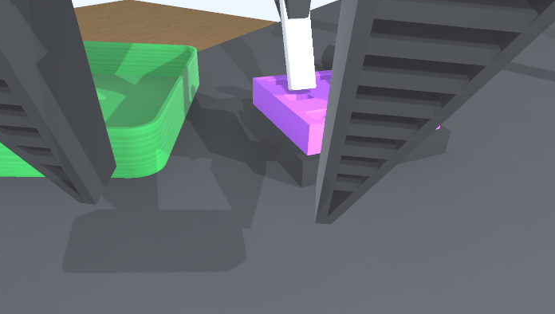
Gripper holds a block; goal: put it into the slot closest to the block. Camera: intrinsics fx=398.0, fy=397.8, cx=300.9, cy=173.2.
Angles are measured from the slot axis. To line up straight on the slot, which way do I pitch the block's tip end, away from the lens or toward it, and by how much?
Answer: Away from the lens, 18°
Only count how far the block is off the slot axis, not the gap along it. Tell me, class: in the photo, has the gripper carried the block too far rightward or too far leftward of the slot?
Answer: It has carried it too far rightward.
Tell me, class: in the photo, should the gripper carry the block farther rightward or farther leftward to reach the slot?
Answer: It should carry it farther leftward.
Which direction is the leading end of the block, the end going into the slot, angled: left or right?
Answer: right
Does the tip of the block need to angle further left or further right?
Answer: Further left
